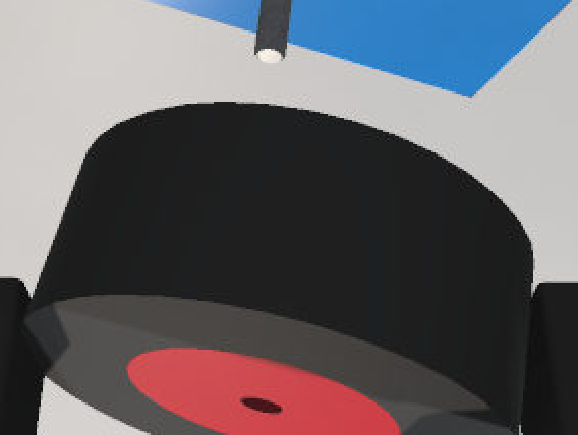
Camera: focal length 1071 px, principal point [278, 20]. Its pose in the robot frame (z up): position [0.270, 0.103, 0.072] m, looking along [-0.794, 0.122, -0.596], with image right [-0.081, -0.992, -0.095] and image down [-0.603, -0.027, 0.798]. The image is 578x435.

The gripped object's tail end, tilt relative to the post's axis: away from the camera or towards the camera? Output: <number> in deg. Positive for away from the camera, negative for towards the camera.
1
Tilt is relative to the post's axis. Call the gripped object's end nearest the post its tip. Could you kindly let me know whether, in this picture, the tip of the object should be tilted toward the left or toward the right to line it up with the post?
The tip should be tilted toward the left.
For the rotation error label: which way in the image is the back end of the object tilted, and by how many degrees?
Left, 7°
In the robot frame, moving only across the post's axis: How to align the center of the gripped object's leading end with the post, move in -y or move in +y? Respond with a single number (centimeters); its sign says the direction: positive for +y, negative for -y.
0.59
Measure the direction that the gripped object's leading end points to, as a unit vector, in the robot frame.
[-0.01, -0.12, -0.99]
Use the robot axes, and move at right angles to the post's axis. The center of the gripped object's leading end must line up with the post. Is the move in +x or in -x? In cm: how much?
-x, 0.22 cm
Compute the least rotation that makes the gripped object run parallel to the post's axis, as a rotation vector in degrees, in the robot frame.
[7, 0, 0]
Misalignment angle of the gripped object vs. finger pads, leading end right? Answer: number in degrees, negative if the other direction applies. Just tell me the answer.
12
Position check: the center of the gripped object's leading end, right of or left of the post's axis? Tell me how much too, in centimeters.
right, 0.55 cm
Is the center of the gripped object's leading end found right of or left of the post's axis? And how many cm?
right, 0.55 cm
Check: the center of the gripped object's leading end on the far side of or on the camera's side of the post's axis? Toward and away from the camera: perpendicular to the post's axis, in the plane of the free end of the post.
camera's side
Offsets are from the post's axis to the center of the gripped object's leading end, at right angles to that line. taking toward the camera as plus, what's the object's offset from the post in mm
+3.0 mm
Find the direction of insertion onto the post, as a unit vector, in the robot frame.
[0.00, 0.00, -1.00]
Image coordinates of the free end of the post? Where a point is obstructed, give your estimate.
[269, 56]
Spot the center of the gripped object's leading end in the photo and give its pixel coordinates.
[302, 225]
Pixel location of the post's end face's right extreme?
[281, 57]
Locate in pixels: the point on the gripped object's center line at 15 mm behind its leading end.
[270, 367]
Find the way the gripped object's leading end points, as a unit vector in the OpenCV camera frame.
[0.22, -0.78, 0.58]
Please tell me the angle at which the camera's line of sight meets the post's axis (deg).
55°
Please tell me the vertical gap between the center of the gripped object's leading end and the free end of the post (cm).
2.25 cm
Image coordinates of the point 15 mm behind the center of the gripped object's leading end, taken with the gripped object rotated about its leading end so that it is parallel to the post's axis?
[289, 370]
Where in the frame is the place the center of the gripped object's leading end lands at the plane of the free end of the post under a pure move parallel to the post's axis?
[318, 46]
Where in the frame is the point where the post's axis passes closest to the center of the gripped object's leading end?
[248, 231]
